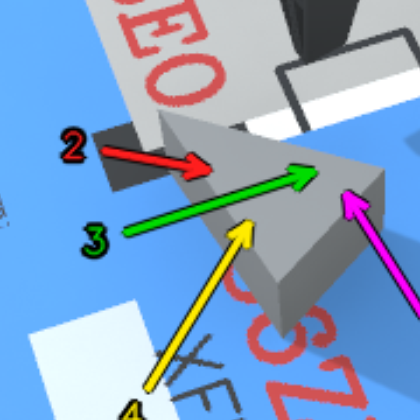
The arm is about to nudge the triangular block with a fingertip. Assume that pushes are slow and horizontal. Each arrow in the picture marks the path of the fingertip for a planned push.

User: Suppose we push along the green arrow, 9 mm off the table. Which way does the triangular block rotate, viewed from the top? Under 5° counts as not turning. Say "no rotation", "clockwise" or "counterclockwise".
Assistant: clockwise

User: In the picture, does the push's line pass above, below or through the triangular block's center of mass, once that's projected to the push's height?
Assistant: Above it

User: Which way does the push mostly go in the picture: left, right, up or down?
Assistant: right

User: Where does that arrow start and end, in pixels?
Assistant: From [126, 232] to [311, 172]
